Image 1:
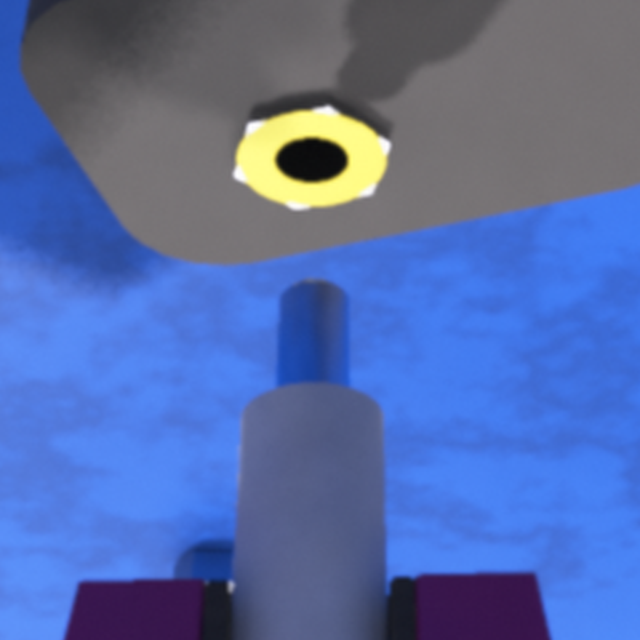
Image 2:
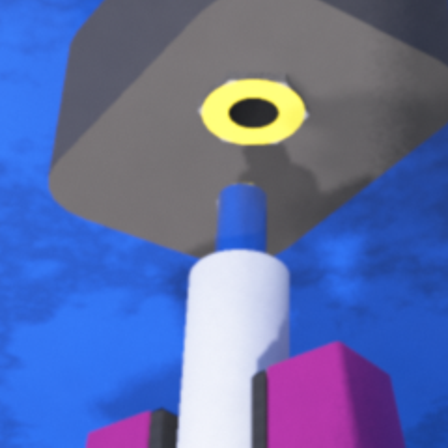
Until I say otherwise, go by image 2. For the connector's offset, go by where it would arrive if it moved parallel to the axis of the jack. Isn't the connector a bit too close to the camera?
Yes
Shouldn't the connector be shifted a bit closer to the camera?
No
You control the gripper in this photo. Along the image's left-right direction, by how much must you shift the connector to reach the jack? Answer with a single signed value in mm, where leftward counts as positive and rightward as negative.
-1.1 mm
